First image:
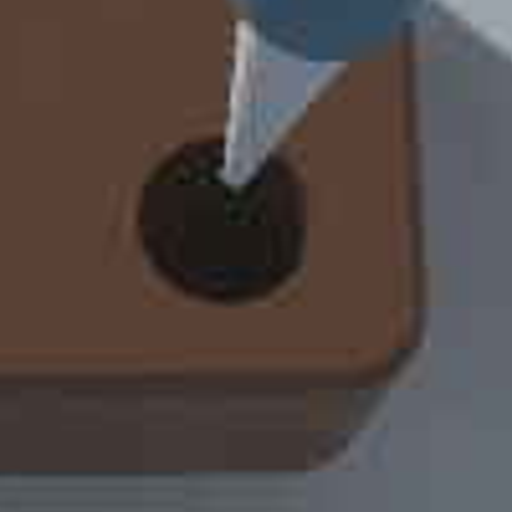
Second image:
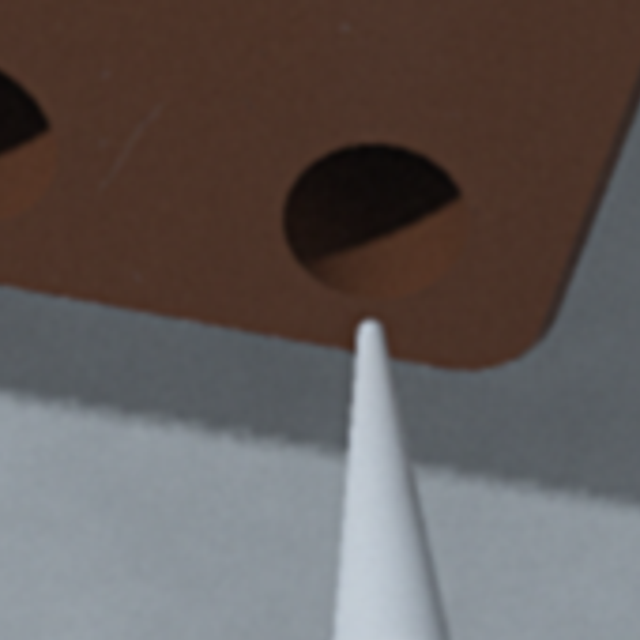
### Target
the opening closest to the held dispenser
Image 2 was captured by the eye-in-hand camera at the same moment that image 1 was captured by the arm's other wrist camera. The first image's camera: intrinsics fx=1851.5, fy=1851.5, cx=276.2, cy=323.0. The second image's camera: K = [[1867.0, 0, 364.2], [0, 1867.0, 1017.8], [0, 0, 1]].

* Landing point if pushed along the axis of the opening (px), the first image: (224, 220)
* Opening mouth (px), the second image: (375, 224)
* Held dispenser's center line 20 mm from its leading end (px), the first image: (272, 86)
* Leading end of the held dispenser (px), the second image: (370, 330)
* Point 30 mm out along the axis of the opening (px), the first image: (251, 104)
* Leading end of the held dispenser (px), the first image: (234, 175)
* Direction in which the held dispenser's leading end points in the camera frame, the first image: [-0.17, 0.27, 0.95]
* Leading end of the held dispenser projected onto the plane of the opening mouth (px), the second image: (374, 225)
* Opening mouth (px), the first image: (225, 219)
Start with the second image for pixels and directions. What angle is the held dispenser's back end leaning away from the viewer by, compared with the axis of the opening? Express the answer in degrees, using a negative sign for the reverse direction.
-1
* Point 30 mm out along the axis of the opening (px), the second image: (365, 479)
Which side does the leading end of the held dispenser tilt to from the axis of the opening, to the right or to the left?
Left
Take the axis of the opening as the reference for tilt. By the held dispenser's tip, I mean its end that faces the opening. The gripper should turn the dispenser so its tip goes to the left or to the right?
So the tip goes to the right.
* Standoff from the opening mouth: 13.0 mm
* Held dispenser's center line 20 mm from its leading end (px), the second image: (382, 507)
